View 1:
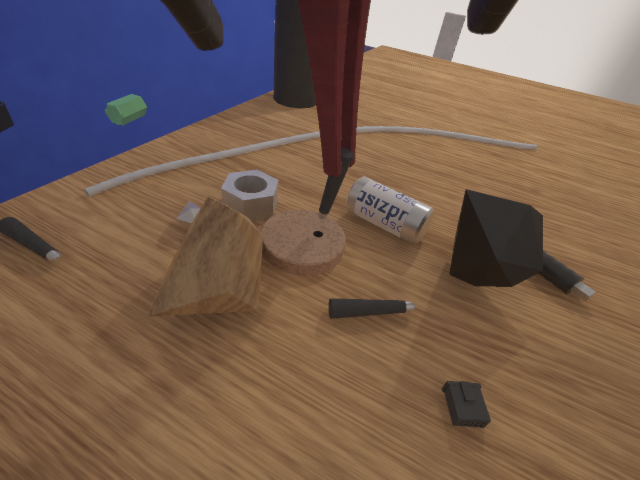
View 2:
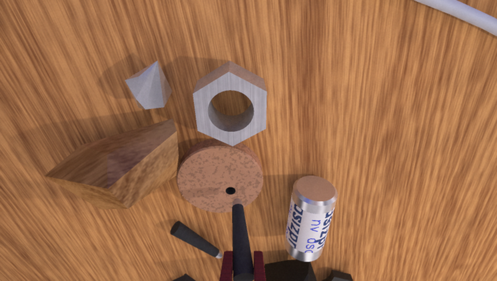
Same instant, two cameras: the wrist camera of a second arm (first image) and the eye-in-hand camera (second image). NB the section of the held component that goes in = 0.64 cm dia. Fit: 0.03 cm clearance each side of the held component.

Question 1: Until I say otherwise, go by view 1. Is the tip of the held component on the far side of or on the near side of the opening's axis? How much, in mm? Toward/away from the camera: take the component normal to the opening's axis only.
4.8 mm to the far side
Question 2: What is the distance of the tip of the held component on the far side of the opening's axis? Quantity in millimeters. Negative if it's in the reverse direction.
+4.8
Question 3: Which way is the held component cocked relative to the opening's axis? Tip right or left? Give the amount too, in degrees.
9° left
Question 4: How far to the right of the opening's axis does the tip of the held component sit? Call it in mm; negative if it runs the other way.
+0.7
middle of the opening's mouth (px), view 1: [318, 234]
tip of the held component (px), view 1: [321, 217]
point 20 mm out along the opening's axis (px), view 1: [321, 210]
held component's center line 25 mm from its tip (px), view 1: [332, 188]
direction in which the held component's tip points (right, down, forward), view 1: [-0.26, 0.72, 0.64]
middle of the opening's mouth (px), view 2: [230, 190]
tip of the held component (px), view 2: [237, 200]
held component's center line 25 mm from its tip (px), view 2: [240, 233]
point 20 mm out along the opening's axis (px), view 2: [230, 212]
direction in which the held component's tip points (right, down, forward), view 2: [-0.10, -0.63, 0.77]
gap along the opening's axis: 10.9 mm
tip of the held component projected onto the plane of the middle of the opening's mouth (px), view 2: [236, 188]
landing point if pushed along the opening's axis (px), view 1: [319, 230]
